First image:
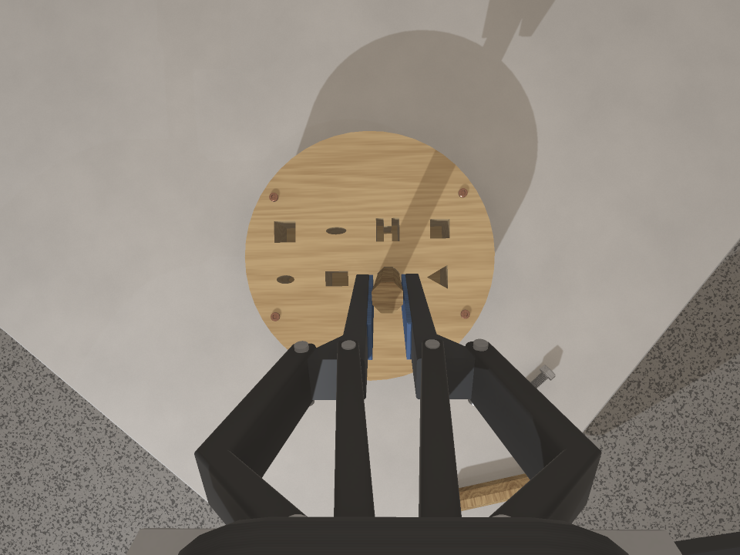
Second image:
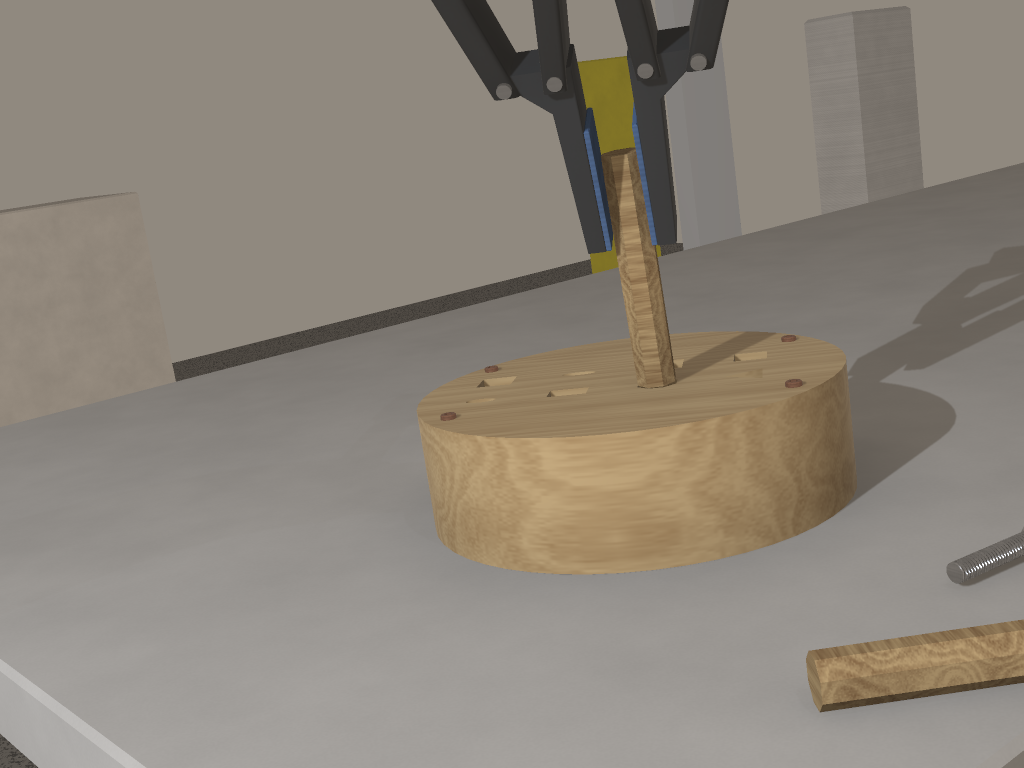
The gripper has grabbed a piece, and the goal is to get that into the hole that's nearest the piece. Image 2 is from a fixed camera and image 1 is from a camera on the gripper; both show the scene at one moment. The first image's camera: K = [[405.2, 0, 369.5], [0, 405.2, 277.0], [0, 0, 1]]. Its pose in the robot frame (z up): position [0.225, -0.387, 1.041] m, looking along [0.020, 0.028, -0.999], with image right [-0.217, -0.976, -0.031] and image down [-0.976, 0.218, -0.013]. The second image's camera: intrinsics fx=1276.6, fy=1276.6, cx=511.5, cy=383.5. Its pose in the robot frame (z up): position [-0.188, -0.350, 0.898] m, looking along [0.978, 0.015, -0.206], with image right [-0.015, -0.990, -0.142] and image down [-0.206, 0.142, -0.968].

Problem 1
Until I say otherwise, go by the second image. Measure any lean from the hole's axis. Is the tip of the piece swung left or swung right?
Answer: It's swung right.

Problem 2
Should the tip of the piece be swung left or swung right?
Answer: It should be swung left.

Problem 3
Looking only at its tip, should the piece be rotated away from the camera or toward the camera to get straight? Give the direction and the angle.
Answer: Toward the camera, 6°
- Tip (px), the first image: x=388, y=277
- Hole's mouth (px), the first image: x=388, y=277
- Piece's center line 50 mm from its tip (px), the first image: x=387, y=288
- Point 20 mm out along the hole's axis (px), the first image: x=389, y=277
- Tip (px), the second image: x=656, y=380
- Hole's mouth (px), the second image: x=657, y=383
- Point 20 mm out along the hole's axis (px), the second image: x=650, y=324
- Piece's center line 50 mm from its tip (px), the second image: x=633, y=235
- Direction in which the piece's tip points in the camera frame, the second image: [0.18, 0.93, 0.31]
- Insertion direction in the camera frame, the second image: [0.14, 0.97, 0.21]
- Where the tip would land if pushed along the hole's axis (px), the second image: x=657, y=383
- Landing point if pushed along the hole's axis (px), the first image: x=388, y=277
